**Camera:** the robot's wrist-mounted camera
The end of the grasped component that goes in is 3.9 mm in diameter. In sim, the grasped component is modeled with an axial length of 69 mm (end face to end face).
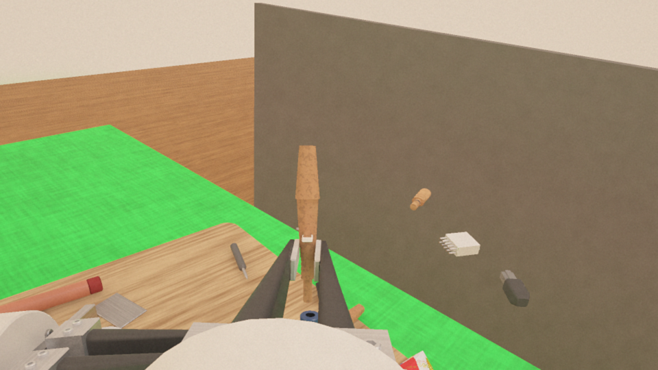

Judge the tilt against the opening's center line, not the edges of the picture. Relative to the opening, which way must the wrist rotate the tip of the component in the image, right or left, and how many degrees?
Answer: Left, 2 degrees
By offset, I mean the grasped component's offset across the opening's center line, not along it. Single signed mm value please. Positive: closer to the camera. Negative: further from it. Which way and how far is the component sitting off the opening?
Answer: -3.8
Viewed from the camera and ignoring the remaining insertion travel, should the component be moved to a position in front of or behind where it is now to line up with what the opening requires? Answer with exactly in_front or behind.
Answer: in_front
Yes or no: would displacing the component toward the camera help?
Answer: Yes
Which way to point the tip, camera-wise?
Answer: Away from the camera.
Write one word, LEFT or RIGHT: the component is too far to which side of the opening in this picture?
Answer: LEFT
